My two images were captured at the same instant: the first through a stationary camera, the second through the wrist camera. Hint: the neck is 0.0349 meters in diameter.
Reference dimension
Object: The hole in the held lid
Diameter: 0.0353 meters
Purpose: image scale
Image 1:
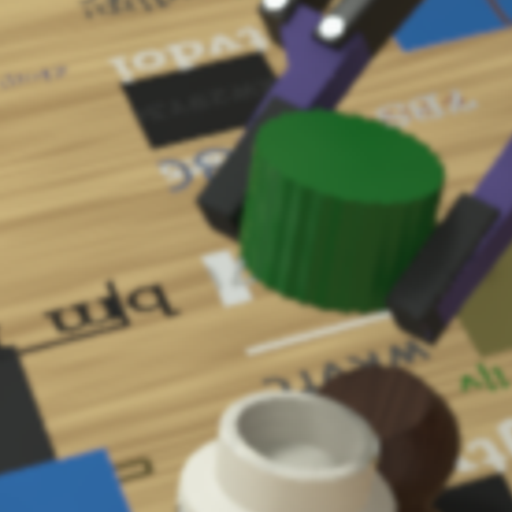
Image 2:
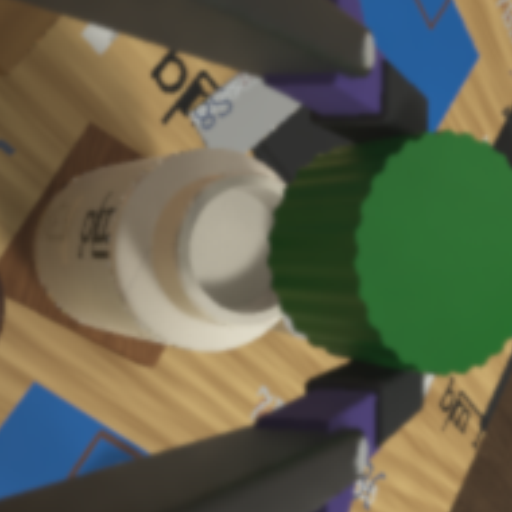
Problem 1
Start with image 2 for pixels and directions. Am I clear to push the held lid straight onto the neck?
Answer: Yes. It's lined up and straight, so slide it straight on.

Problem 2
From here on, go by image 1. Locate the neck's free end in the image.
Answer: (300, 432)

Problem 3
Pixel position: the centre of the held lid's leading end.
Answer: (331, 265)

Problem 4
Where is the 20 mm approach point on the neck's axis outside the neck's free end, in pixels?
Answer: (315, 356)

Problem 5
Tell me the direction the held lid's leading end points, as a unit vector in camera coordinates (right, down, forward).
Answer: [-0.24, 0.77, 0.59]

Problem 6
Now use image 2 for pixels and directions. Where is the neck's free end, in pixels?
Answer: (251, 249)

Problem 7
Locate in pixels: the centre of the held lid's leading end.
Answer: (362, 251)

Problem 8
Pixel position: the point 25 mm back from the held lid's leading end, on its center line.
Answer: (453, 252)

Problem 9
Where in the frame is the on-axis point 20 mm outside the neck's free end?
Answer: (298, 250)

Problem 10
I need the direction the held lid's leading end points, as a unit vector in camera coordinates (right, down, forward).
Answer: [-0.67, 0.02, 0.74]

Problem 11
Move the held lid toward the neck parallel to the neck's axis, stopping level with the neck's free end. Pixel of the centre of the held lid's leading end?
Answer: (251, 249)

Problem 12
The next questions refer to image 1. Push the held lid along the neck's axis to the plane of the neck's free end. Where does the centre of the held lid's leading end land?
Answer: (300, 432)

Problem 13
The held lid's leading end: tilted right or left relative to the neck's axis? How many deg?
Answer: 0°
